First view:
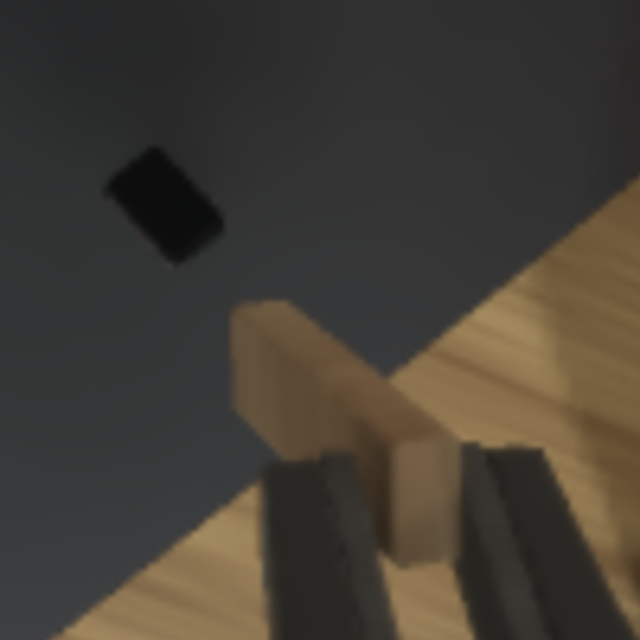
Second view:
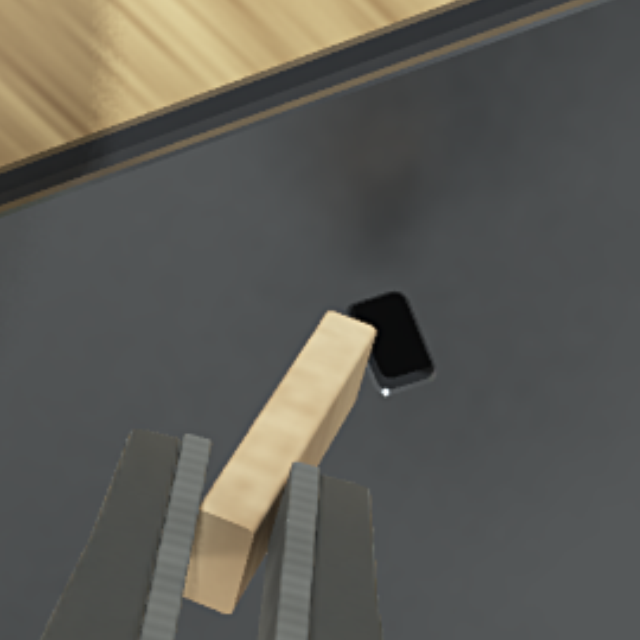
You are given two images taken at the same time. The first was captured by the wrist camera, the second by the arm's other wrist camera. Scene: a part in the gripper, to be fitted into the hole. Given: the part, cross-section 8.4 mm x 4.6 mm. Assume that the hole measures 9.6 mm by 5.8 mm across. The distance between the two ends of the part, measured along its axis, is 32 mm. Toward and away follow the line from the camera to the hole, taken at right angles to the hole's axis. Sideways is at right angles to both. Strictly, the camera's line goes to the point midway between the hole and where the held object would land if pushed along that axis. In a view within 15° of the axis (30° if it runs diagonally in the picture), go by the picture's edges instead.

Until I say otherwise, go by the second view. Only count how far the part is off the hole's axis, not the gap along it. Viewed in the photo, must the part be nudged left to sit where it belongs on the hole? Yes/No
No

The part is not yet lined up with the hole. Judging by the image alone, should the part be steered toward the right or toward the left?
Toward the right

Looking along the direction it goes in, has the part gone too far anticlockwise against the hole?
No

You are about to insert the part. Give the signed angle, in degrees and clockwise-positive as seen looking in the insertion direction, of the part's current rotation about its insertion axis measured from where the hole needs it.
+37°

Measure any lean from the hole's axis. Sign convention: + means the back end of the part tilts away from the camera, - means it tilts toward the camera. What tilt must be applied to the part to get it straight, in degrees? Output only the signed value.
-6

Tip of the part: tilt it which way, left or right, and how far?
9° to the left

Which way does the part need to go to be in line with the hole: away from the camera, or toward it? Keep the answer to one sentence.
It needs to go away from the camera.

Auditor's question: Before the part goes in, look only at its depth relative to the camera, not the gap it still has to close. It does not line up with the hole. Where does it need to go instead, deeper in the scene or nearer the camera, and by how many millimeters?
Deeper in the scene, 5.9 mm
